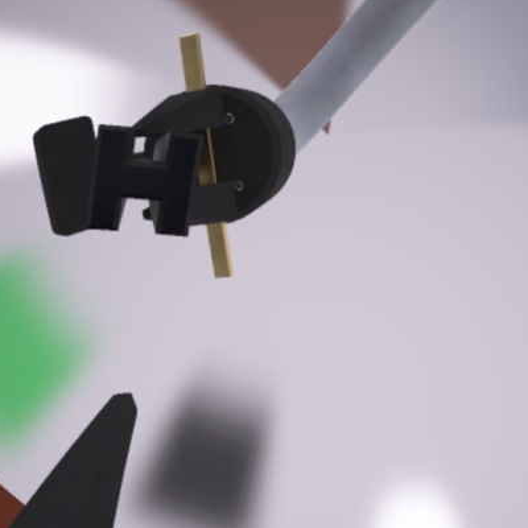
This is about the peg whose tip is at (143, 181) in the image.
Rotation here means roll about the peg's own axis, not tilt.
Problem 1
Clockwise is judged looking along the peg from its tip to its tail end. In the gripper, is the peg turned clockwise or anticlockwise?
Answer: clockwise
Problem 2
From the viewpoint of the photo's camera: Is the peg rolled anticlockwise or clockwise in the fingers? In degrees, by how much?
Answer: clockwise, 17.7 degrees
